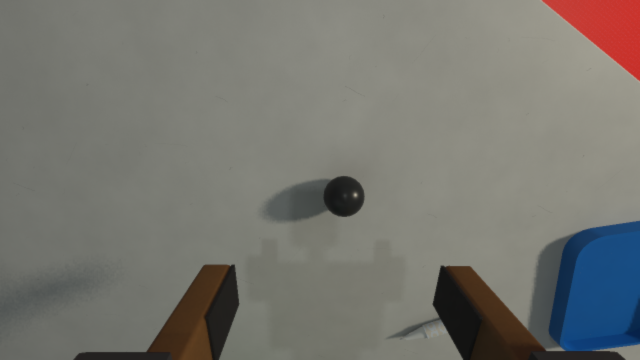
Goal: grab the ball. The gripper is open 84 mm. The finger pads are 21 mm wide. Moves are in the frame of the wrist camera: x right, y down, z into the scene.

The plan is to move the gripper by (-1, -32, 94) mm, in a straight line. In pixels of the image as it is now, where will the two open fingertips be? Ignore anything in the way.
(274, 194) and (379, 195)

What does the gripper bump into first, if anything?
Nothing
